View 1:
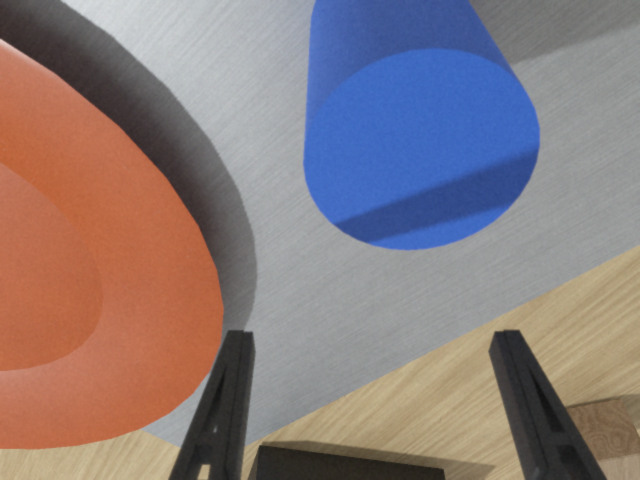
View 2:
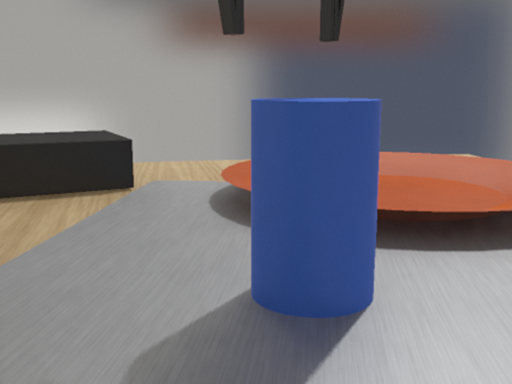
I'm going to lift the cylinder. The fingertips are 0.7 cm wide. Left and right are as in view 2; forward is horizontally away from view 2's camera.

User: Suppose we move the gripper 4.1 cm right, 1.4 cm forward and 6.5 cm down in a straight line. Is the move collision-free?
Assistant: No
